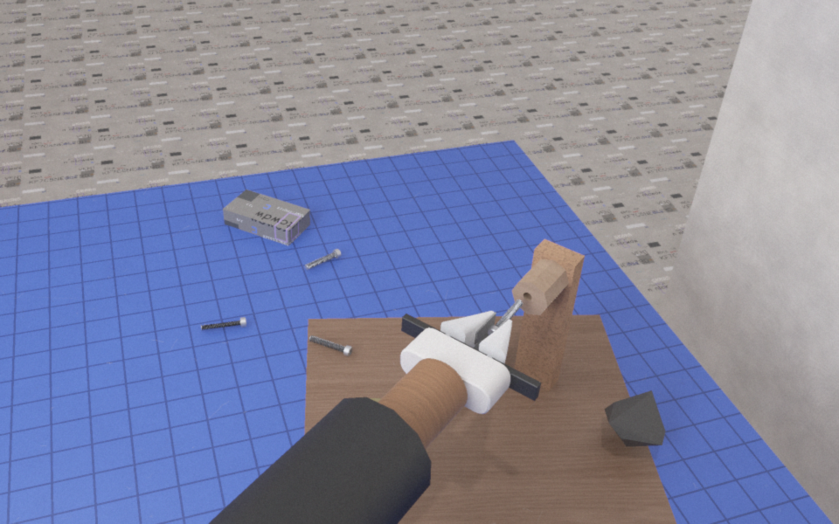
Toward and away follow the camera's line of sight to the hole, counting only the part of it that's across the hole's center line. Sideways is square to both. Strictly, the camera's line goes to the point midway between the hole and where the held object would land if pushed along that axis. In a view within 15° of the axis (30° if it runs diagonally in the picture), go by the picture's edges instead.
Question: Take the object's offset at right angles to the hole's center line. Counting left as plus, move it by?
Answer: -1.2 mm

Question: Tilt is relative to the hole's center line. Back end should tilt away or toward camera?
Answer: toward
